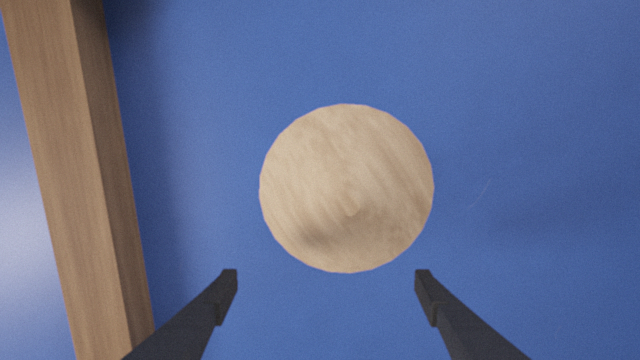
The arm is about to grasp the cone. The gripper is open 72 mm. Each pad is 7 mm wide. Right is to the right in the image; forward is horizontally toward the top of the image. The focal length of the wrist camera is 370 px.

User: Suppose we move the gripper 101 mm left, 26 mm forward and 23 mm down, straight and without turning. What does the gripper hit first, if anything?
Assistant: The hammer
